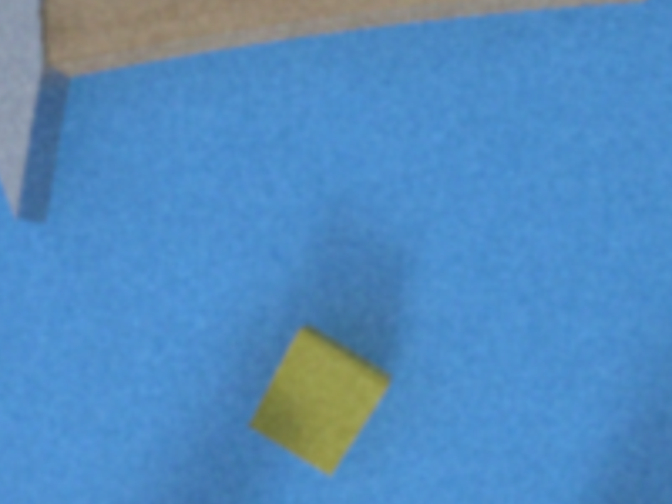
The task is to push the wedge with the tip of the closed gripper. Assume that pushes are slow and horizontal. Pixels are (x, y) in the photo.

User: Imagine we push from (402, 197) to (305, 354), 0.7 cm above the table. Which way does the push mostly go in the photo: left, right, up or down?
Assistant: down

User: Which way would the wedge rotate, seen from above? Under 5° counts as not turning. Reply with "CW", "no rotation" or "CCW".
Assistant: CCW
